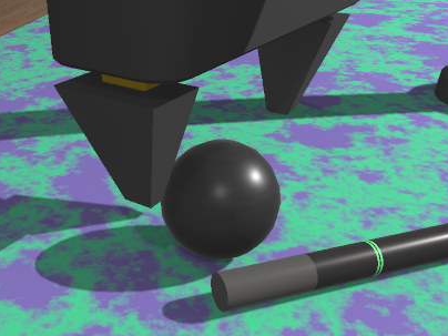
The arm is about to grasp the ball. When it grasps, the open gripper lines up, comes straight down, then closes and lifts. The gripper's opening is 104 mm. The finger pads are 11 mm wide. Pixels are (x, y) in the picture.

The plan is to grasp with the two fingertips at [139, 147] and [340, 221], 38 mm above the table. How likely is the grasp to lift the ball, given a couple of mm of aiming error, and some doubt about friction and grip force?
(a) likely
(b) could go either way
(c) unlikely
b
